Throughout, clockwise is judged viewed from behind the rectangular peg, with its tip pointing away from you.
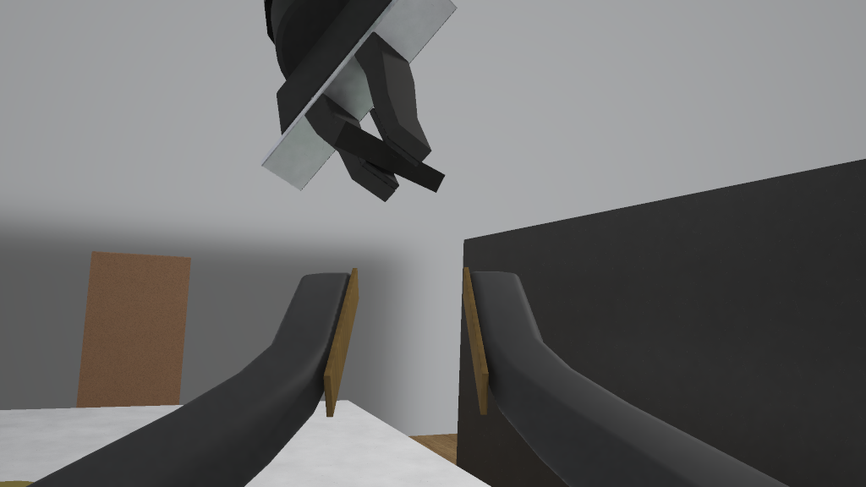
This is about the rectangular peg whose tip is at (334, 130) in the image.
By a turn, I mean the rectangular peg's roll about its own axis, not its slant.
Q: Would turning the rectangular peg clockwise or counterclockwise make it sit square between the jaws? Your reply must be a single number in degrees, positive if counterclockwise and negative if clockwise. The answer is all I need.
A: 18
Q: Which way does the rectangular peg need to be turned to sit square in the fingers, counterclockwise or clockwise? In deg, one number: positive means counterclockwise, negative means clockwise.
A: 18
